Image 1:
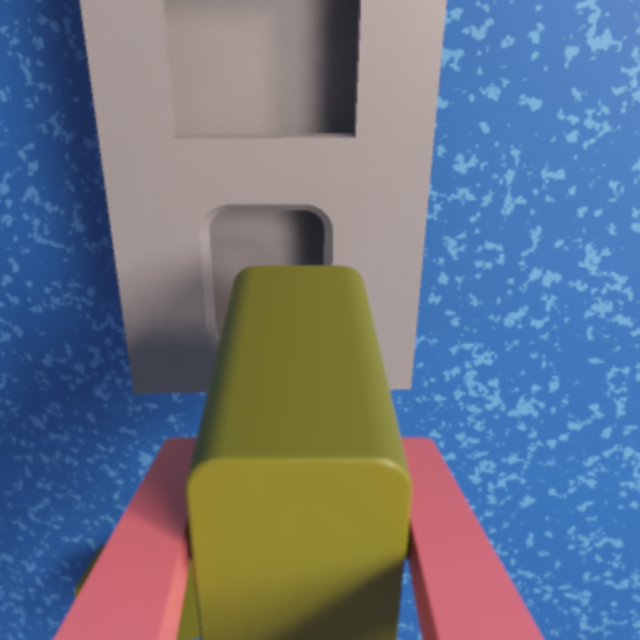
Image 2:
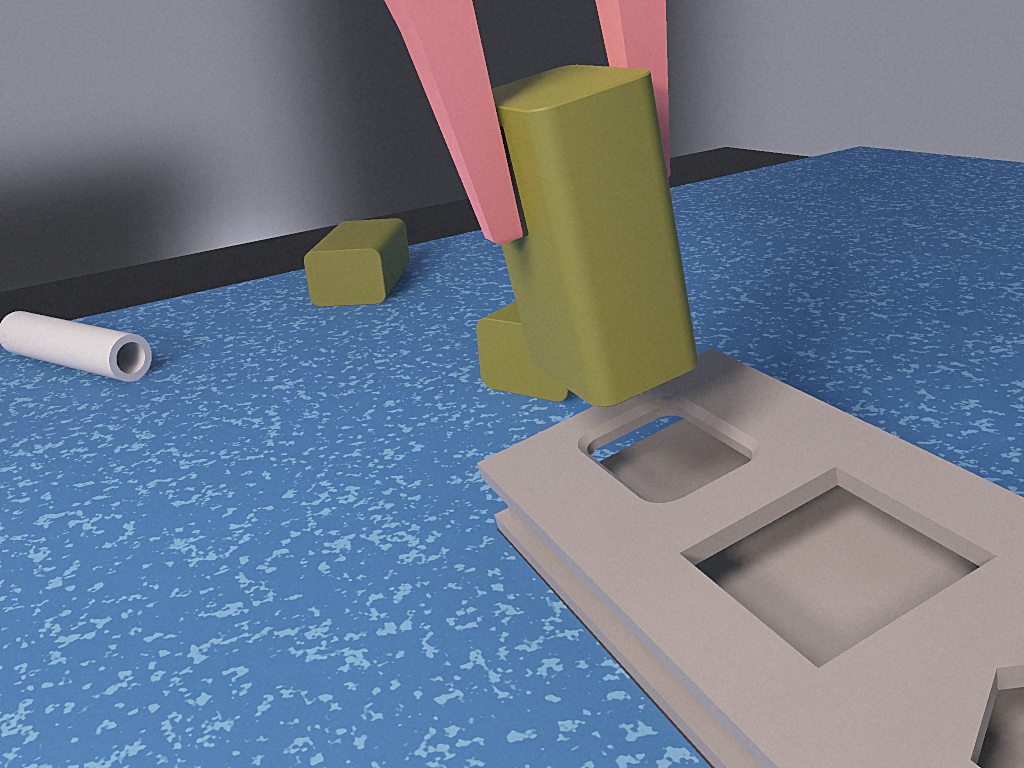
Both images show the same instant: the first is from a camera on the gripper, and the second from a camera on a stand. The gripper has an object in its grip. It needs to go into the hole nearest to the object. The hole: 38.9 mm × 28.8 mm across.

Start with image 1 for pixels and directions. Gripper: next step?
Shift the object 7.0 mm left and 3.6 mm to the near side. Then guide it straight in.
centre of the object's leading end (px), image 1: (298, 345)
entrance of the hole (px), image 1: (267, 286)
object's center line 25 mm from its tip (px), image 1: (298, 407)
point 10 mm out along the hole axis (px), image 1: (267, 302)
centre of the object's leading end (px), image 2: (611, 362)
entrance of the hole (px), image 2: (664, 444)
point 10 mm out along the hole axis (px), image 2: (656, 410)
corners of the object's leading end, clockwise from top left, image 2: (525, 360), (620, 320), (707, 364), (600, 413)
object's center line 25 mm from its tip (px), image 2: (590, 265)
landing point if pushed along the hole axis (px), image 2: (633, 451)
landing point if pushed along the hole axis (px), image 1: (295, 298)
